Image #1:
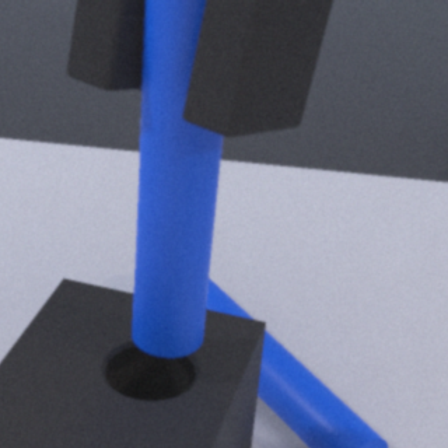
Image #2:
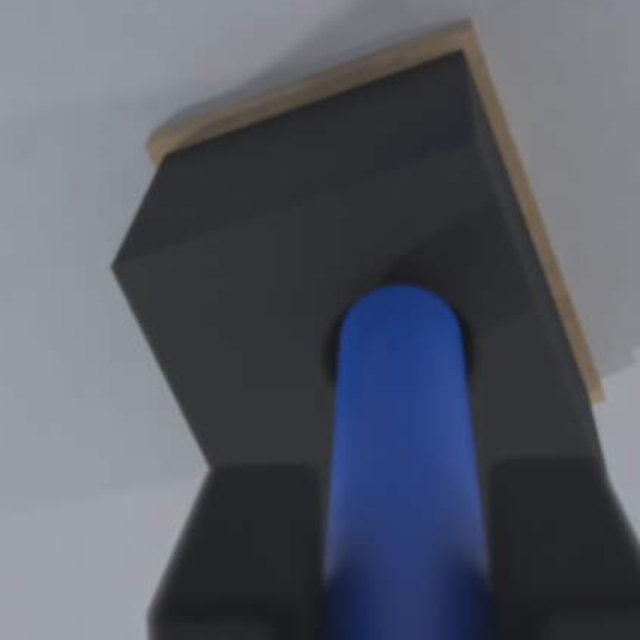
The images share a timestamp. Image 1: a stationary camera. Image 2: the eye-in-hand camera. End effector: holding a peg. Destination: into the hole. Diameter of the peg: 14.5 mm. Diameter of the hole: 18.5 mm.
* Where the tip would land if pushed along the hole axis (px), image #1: (166, 356)
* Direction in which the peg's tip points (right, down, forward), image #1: [-0.08, 0.76, 0.65]
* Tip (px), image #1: (167, 335)
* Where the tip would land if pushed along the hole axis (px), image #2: (400, 320)
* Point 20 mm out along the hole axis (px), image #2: (401, 445)
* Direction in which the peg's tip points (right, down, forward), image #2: [0.00, -0.36, 0.93]
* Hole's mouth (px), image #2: (401, 359)
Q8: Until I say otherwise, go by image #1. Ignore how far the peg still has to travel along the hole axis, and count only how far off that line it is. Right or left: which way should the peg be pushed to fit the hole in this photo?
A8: It should be pushed to the left.
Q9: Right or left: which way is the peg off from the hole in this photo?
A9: It's off to the right.
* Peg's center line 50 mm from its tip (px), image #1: (184, 99)
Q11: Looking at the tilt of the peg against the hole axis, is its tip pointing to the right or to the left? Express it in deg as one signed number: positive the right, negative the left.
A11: -2
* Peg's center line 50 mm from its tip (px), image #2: (406, 598)
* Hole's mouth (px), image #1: (150, 368)
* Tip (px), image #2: (400, 340)
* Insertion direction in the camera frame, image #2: [0.01, -0.38, 0.93]
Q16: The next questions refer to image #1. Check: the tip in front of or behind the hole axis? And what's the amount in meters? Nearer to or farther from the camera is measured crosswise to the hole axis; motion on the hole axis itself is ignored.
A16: Behind, 0.0044 m
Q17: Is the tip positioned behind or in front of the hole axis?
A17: Behind
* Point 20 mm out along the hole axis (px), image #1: (152, 286)
